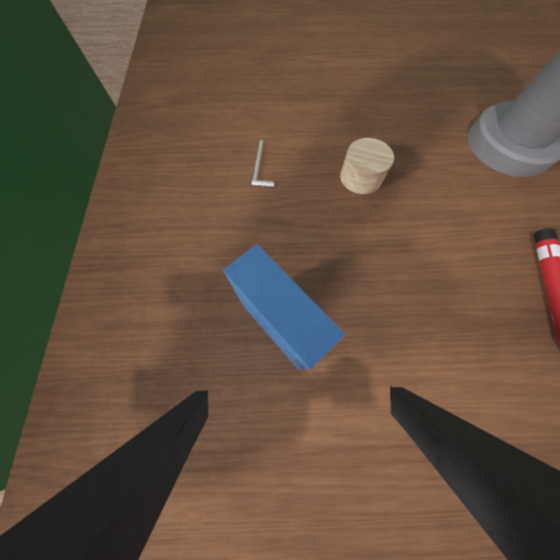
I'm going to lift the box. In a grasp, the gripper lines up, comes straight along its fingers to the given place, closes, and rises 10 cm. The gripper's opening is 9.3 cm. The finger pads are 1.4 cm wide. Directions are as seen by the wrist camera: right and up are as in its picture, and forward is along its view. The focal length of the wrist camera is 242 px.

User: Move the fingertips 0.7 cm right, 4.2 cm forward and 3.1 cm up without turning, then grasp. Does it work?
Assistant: Yes.

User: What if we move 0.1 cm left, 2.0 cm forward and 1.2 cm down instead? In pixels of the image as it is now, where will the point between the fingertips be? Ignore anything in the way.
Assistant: (295, 403)

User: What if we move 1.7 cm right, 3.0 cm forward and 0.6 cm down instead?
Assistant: (323, 387)

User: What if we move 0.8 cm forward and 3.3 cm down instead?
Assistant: (298, 454)

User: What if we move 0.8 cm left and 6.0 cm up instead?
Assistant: (283, 283)

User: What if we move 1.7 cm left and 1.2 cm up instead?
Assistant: (265, 377)

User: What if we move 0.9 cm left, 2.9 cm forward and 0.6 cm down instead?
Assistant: (281, 387)
